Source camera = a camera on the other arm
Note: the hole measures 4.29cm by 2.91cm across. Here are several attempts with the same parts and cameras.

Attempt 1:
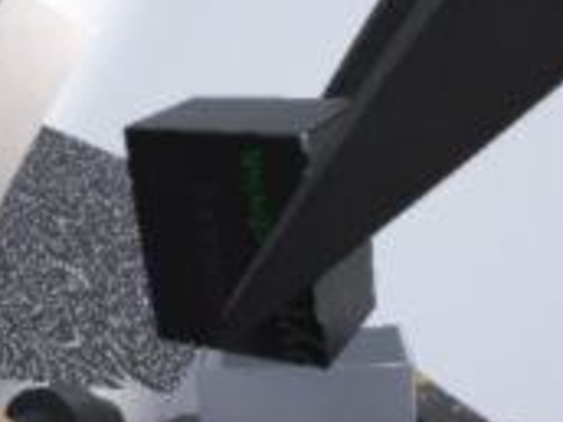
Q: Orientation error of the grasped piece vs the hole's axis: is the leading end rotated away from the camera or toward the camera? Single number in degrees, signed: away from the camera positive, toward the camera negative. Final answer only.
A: 14
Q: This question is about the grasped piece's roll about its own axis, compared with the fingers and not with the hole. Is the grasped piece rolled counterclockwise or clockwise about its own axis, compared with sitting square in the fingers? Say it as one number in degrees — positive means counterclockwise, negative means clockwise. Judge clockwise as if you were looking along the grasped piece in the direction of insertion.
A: -24
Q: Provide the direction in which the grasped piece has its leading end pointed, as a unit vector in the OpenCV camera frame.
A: [0.07, 0.96, 0.27]

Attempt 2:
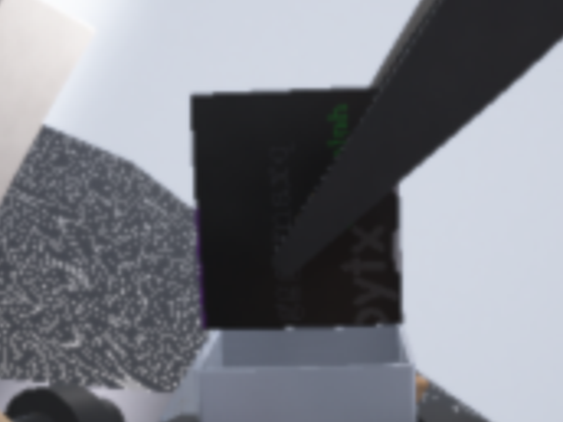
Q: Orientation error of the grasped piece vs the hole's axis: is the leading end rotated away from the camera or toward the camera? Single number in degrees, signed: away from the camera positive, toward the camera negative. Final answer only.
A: 0
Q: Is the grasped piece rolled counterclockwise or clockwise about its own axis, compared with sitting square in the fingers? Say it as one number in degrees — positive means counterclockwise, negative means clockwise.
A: 0
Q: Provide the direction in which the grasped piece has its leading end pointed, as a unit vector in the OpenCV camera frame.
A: [0.04, 1.00, 0.04]

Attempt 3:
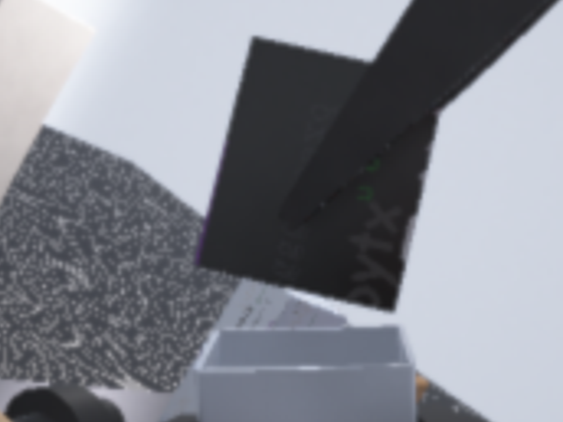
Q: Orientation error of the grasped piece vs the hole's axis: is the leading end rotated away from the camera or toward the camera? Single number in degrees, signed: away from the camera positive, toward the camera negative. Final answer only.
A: -8
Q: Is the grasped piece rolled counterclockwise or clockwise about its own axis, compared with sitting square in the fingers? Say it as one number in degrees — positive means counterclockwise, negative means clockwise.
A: 1
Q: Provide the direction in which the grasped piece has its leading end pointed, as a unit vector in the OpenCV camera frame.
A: [-0.23, 0.97, -0.12]

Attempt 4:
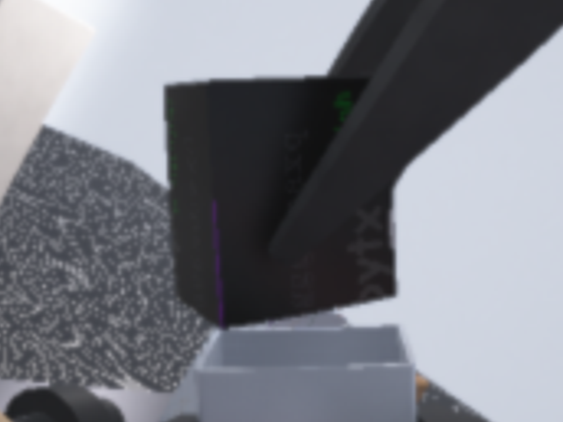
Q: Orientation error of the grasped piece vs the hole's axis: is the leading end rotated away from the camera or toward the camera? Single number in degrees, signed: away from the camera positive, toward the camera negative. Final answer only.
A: 2
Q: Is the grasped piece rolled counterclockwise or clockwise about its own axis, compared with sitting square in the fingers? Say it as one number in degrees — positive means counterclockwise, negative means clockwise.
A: 16
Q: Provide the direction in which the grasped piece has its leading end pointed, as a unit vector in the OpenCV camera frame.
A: [0.04, 1.00, 0.07]

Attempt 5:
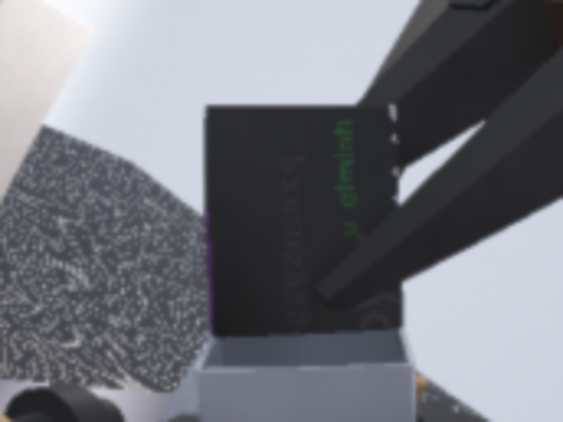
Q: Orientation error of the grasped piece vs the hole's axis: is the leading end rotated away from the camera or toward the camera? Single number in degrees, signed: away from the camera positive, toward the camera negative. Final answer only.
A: -10
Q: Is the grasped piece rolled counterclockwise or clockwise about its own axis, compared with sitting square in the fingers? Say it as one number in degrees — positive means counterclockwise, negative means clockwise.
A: -21
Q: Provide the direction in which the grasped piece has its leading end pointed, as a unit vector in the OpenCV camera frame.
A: [0.04, 0.99, -0.14]
